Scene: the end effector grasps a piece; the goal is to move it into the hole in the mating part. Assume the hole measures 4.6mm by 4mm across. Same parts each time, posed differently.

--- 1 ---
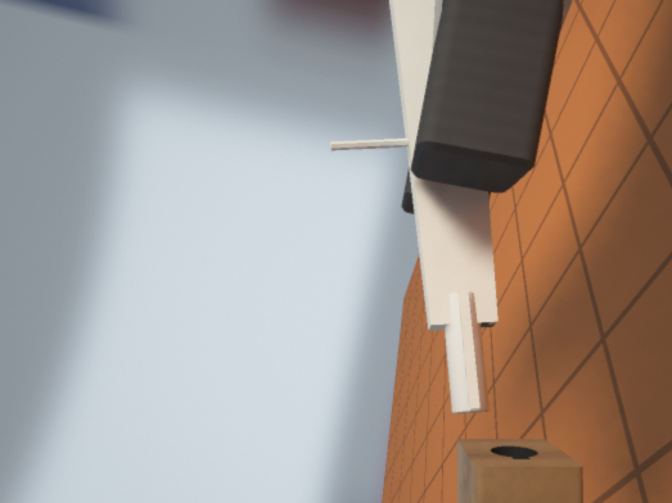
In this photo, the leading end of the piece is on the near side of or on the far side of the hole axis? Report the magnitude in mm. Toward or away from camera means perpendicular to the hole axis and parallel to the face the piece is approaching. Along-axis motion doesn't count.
Far side, 3 mm

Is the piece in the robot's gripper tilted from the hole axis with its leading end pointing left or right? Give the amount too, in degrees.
Right, 6°

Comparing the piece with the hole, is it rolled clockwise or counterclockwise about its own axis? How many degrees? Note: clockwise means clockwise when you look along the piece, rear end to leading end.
0°

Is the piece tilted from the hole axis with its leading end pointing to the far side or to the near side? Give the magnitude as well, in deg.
Near side, 13°

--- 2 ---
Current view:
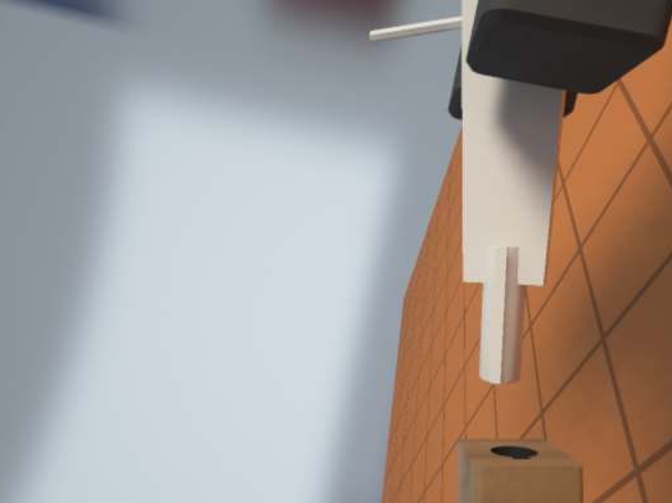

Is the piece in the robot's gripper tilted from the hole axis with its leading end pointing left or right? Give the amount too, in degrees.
Left, 3°

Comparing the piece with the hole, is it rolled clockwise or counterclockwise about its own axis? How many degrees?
Clockwise, 24°

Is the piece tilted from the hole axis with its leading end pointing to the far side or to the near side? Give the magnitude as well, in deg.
Far side, 10°

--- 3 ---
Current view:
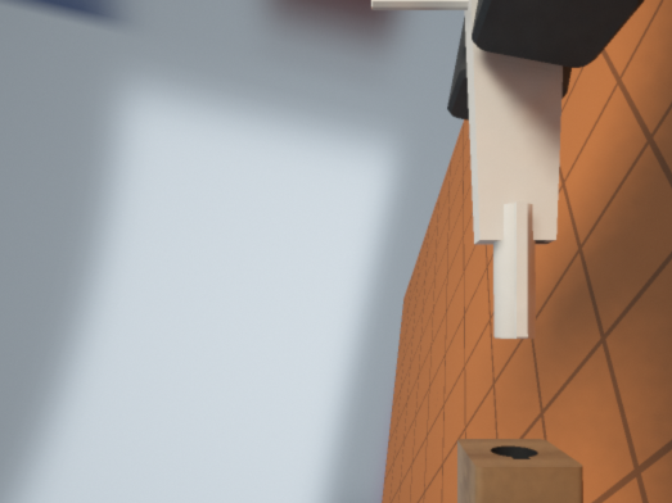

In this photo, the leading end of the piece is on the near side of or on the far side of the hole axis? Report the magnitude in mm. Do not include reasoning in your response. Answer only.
0 mm

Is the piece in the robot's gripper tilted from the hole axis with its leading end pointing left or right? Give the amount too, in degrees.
0°

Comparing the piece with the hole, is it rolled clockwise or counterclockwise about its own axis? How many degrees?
0°

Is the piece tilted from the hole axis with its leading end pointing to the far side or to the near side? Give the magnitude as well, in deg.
0°
